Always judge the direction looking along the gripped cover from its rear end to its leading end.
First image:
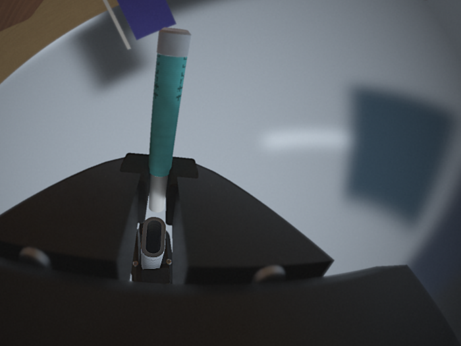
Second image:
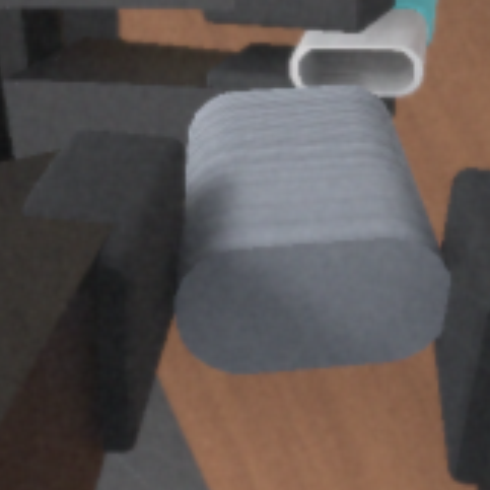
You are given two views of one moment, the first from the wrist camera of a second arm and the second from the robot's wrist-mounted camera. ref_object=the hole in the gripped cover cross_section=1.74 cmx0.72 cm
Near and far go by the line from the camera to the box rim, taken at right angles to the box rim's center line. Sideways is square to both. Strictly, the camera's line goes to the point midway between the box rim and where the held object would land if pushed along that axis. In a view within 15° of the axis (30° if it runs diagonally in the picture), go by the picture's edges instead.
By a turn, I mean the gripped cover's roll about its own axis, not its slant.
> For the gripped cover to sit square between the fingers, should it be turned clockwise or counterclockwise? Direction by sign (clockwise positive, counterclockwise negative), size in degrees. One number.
8
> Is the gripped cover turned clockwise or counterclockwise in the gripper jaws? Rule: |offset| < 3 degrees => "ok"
counterclockwise
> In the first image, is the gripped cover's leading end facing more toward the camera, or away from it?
toward
